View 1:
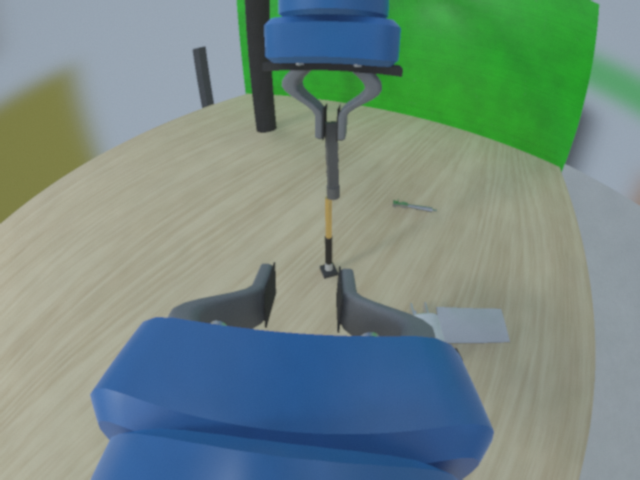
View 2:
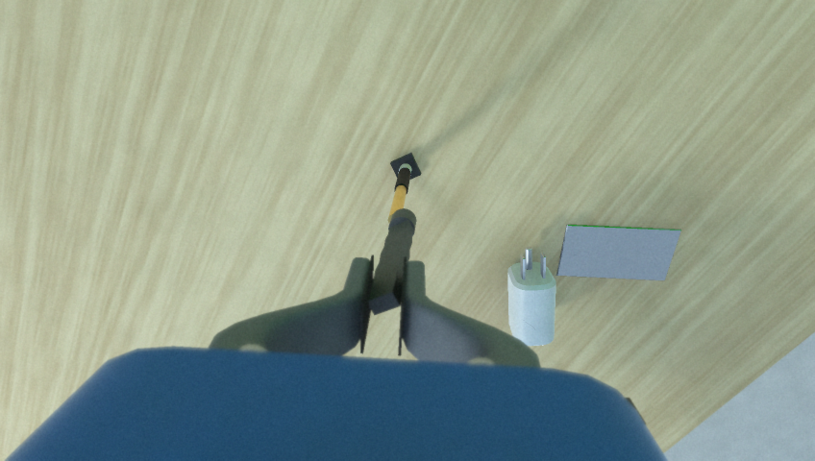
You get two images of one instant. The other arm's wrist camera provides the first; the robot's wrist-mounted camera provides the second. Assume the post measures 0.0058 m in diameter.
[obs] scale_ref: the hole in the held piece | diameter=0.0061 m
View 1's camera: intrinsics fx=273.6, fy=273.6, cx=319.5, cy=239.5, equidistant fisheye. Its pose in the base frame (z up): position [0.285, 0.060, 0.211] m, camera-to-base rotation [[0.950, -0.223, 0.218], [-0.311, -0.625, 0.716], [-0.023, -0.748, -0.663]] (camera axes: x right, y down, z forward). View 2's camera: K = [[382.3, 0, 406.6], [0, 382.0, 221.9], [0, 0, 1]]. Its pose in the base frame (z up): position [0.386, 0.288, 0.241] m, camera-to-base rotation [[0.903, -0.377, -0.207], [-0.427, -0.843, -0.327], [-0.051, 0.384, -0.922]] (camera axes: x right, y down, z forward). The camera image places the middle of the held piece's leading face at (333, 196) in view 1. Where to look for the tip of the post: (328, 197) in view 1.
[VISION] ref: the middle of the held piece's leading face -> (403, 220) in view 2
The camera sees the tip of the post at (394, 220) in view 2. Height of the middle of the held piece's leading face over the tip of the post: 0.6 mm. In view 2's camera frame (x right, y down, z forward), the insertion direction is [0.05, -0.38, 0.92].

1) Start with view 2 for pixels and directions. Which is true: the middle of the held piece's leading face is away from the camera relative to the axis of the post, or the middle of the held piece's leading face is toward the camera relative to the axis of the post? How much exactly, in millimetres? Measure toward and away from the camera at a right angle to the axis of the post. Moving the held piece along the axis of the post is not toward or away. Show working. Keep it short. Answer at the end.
View 2: leading end at (403, 220), post at (394, 220)
View 1: leading end at (333, 196), post at (328, 197)
Let g be the gap along the axis, d the offset away from view 2's camera, and s the offset to the right in view 2
s ≈ 3.9 mm
In view 2 it looks -0.9 mm out along the axis: 0.39 g + 0.92 d - 0.03 s = -0.9
In view 1 it looks 0.5 mm out along the axis: 0.84 g - 0.52 d - 0.15 s = 0.5
Solving: g = 0.6 mm, d = -1.1 mm
=> Toward, 1.1 mm
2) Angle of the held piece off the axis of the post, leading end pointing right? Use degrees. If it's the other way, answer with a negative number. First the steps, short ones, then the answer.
Leading end at (403, 220)
50 mm back along its center line: (388, 280)
If it were straight, that would be at (394, 282)
The difference has a component of 5.5 px left
At about 3.29 px/mm, that's 5.5 / 3.29 = 1.7 mm
Its back end leans asin(1.7 / 50) = 2° that way, so its leading end points right
=> 2
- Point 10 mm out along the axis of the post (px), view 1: (328, 186)
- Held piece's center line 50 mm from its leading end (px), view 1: (331, 138)
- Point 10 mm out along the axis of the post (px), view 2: (392, 229)
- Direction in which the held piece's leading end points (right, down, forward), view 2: [0.08, -0.37, 0.92]
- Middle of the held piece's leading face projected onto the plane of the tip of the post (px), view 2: (404, 219)
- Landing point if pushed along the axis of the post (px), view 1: (333, 197)
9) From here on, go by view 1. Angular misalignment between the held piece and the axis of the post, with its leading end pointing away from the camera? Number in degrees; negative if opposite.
-1
